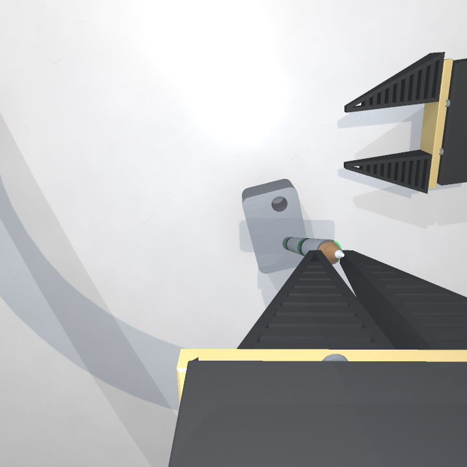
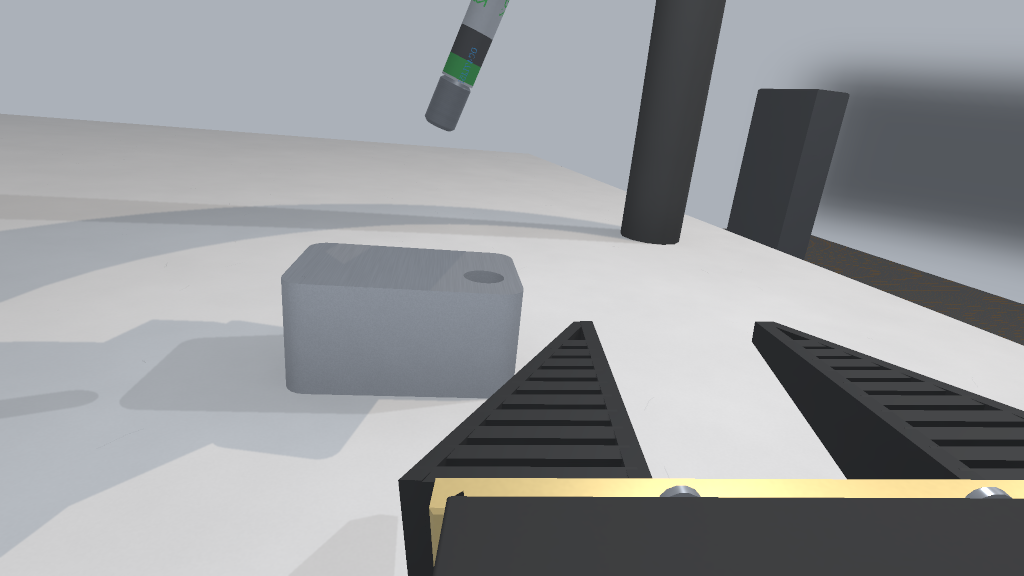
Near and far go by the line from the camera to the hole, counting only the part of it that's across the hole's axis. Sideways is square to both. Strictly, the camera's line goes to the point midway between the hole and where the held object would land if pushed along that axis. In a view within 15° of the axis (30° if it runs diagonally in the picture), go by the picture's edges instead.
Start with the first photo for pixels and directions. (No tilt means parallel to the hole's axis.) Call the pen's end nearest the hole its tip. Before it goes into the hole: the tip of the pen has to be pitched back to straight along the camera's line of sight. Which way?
Toward the lens
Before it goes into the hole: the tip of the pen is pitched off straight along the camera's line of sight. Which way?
Away from the lens
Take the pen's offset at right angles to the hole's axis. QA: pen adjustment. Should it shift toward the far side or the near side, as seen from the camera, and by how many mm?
Near side, 16.5 mm
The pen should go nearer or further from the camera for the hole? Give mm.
Nearer, 16.5 mm.
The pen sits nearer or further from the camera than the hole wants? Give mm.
Further, 16.5 mm.
